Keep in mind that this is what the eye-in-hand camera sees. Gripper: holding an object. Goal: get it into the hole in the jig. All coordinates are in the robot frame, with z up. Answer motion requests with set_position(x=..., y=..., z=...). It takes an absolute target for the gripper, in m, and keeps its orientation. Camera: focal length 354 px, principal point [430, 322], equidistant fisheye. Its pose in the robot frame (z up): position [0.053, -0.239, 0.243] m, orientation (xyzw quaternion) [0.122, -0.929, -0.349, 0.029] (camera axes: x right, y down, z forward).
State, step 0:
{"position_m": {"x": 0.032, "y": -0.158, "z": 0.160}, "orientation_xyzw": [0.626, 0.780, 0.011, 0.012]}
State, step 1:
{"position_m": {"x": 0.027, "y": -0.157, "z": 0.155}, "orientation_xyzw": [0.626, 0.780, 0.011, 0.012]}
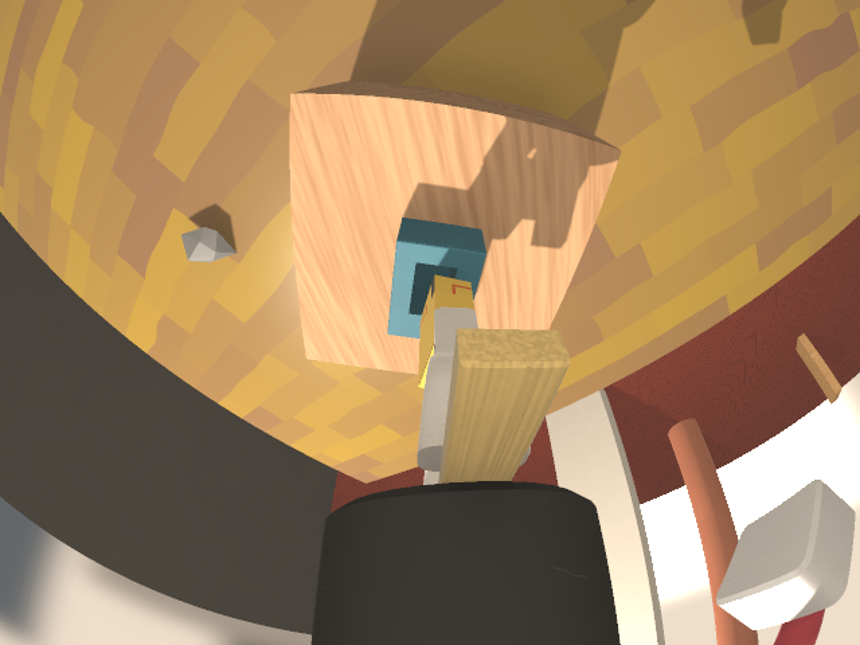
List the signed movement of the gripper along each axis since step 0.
{"x": -0.005, "y": 0.001, "z": -0.005}

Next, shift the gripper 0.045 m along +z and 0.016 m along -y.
set_position(x=0.027, y=-0.173, z=0.200)
